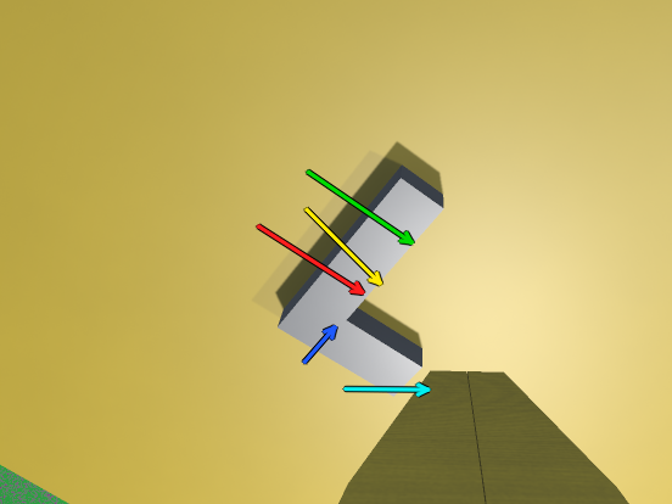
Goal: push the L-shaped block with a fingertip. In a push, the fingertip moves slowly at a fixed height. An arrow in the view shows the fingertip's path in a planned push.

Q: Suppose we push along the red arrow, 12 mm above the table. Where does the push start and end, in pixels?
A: From (258, 226) to (362, 292)

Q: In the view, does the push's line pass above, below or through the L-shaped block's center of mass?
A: Through it

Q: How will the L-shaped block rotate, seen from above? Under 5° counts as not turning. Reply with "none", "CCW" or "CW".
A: none
